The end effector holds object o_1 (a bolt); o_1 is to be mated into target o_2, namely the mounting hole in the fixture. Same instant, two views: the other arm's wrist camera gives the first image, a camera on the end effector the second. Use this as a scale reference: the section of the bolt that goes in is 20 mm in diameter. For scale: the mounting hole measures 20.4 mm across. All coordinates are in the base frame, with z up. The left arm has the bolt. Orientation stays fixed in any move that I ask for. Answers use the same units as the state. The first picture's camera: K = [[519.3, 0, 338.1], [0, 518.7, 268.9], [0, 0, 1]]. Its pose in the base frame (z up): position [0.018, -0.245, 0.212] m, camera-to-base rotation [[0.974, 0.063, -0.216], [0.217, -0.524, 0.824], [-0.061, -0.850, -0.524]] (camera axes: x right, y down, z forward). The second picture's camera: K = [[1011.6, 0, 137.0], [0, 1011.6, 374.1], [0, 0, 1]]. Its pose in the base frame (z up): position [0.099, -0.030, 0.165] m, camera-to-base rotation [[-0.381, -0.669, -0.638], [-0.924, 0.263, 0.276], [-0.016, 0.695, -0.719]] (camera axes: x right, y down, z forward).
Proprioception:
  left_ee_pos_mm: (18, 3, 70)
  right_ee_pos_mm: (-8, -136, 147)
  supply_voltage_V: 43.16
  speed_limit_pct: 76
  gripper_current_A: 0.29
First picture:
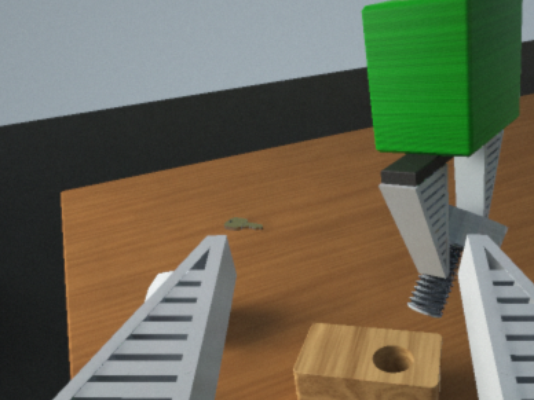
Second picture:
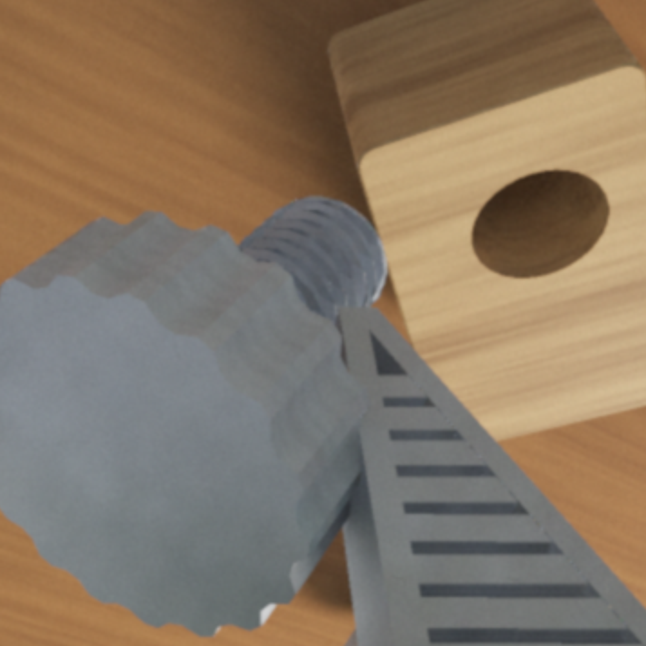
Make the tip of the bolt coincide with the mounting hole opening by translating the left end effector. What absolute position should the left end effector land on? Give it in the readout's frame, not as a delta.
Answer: (5, -28, 62)
